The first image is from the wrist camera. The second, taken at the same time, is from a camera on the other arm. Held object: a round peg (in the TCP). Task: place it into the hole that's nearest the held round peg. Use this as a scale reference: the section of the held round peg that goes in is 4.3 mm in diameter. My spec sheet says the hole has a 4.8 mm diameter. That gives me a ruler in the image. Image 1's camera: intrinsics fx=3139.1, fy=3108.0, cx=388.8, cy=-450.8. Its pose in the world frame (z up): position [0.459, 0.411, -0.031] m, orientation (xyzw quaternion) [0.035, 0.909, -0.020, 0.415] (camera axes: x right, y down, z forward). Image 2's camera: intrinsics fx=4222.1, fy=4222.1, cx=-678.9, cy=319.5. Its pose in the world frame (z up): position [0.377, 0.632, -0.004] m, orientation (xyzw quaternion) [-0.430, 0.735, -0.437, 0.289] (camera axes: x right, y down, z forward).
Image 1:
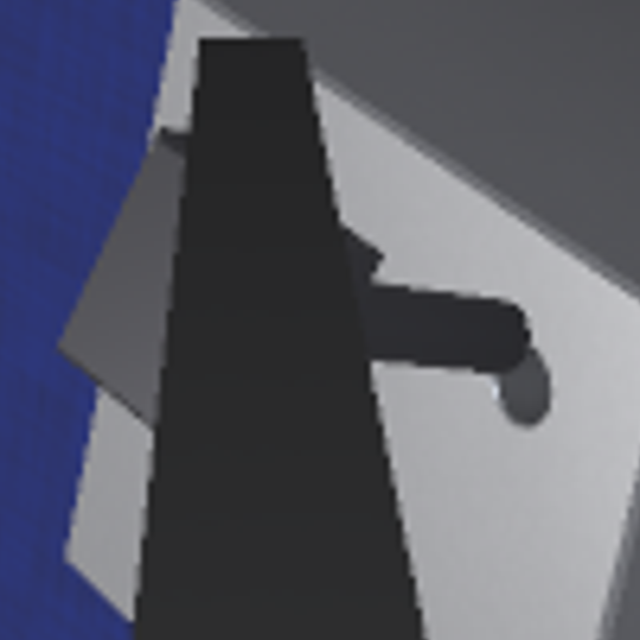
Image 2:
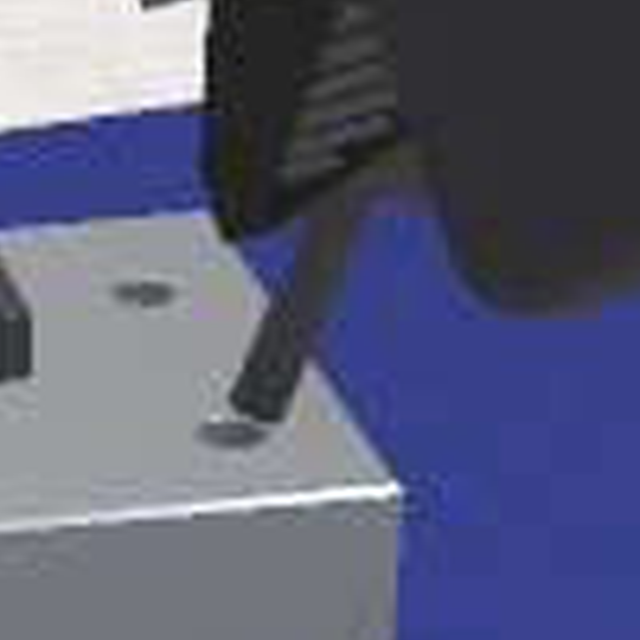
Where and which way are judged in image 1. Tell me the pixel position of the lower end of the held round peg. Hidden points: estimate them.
(499, 336)
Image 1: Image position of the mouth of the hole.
(520, 383)
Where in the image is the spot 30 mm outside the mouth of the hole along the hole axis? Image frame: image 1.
(102, 479)
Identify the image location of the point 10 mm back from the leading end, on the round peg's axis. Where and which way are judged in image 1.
(394, 324)
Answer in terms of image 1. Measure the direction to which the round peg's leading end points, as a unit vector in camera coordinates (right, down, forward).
[0.62, 0.26, 0.74]
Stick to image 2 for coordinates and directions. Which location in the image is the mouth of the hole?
(232, 431)
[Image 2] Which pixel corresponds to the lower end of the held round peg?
(255, 409)
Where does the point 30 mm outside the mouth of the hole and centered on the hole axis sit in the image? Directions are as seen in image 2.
(252, 65)
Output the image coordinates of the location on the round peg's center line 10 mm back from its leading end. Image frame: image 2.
(303, 296)
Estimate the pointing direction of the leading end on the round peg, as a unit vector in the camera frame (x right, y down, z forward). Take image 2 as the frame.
[-0.25, 0.84, 0.48]
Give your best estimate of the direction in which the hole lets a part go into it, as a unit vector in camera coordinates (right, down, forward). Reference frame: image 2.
[0.05, 0.89, 0.45]
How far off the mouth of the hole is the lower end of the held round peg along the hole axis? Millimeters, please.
0.8 mm
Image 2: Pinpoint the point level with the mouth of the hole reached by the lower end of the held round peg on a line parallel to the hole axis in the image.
(255, 418)
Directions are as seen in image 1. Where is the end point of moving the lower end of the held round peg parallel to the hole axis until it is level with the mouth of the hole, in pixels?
(509, 334)
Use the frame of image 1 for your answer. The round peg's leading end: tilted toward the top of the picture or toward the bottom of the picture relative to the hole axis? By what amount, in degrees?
11° down
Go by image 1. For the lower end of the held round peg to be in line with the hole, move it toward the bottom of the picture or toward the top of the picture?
Down
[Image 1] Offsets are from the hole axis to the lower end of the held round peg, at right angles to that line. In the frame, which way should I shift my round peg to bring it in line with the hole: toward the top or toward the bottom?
bottom
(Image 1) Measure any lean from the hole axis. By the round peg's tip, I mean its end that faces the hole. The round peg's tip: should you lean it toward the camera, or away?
toward
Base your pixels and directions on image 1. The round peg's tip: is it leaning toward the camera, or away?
away
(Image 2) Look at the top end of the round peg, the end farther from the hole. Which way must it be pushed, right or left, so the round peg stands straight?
Left
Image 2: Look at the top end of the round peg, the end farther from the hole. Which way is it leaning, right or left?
Right
